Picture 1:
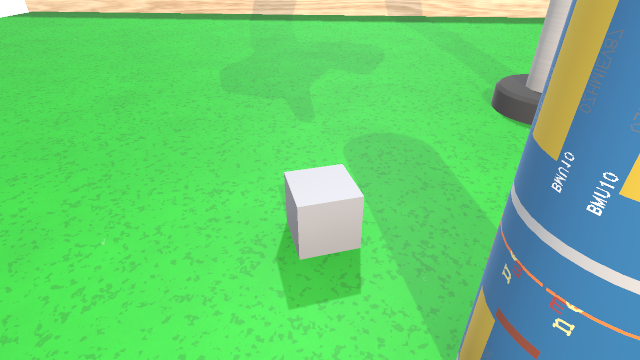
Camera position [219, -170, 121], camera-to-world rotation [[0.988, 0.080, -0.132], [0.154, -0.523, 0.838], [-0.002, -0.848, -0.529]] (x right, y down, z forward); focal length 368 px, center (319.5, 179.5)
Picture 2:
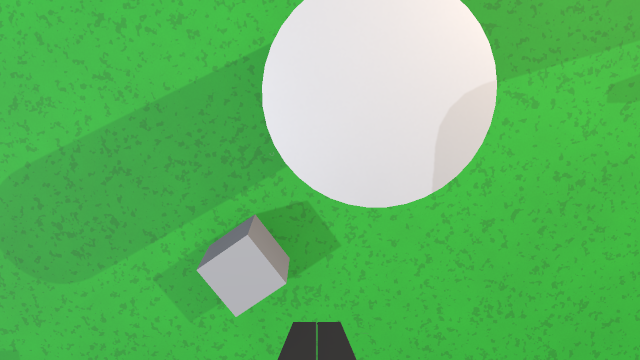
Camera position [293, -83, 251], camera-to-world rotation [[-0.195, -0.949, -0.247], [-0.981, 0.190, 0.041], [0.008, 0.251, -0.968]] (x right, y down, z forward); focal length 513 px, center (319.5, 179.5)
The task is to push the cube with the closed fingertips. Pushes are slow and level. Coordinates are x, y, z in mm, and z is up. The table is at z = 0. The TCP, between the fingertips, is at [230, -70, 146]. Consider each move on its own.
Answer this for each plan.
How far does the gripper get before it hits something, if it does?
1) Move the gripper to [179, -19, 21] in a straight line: About 134 mm
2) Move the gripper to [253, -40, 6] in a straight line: About 84 mm
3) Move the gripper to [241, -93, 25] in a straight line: About 82 mm
